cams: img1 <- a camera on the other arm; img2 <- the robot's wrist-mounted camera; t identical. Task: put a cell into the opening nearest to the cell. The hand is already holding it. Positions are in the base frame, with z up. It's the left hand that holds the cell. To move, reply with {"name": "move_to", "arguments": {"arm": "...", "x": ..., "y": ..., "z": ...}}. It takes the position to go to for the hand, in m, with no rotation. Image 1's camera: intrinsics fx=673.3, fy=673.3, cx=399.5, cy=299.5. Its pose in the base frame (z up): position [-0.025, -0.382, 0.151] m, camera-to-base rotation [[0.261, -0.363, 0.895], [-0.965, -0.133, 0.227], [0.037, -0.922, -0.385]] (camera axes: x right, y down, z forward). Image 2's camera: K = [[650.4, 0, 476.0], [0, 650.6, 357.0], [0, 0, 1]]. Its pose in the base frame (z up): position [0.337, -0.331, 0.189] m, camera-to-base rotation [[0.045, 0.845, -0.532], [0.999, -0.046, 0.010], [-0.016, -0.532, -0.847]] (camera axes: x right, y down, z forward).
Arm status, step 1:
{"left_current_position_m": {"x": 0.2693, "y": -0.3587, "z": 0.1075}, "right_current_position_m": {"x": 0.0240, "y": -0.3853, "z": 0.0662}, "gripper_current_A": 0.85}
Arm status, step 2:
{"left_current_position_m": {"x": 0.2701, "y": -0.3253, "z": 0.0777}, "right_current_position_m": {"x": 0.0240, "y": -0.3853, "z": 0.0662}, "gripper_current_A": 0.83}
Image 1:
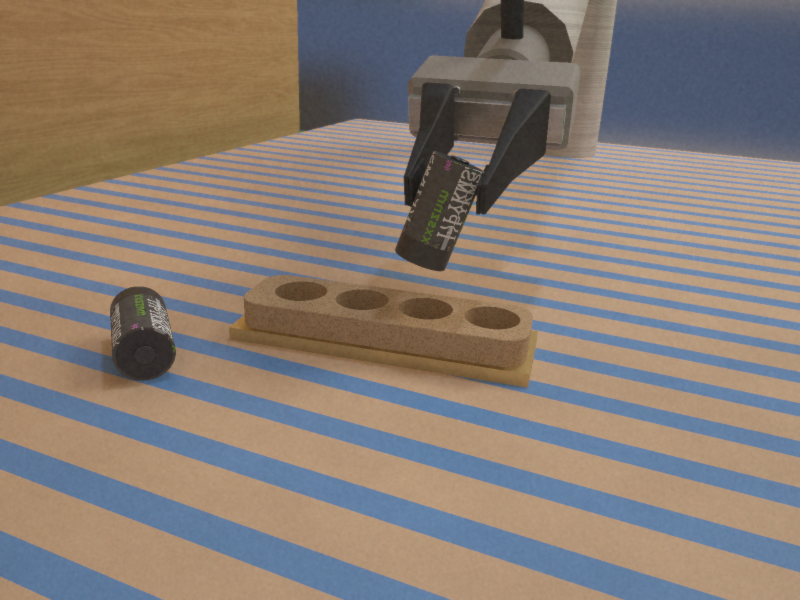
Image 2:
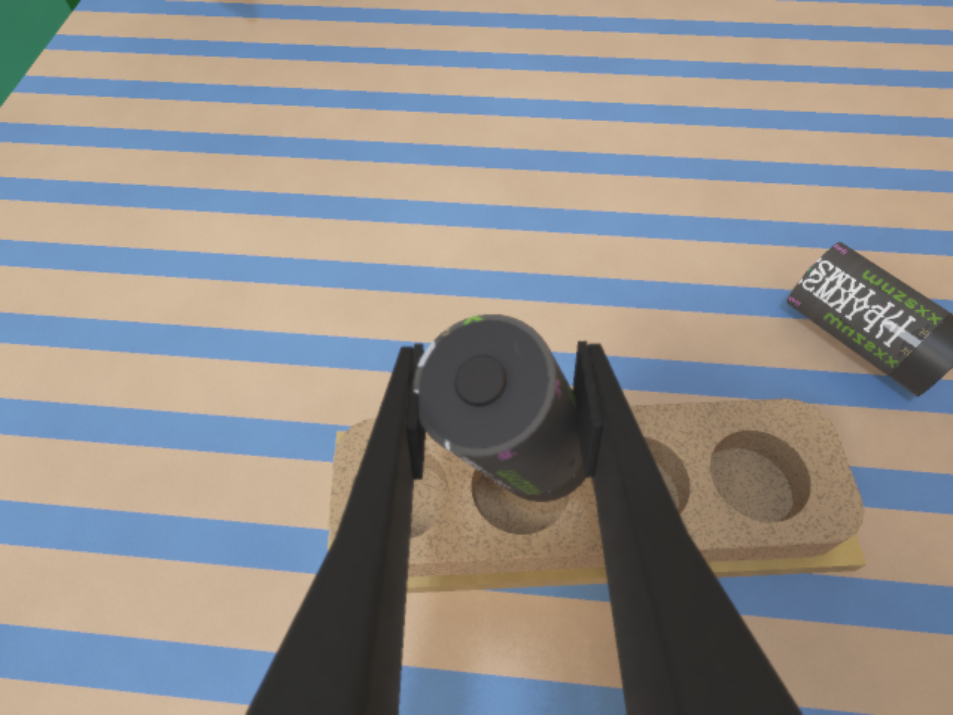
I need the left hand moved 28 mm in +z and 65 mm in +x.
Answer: {"name": "move_to", "arguments": {"arm": "left", "x": 0.3351, "y": -0.3253, "z": 0.1057}}
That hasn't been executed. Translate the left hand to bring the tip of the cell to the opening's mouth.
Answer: {"name": "move_to", "arguments": {"arm": "left", "x": 0.2702, "y": -0.3296, "z": 0.0532}}
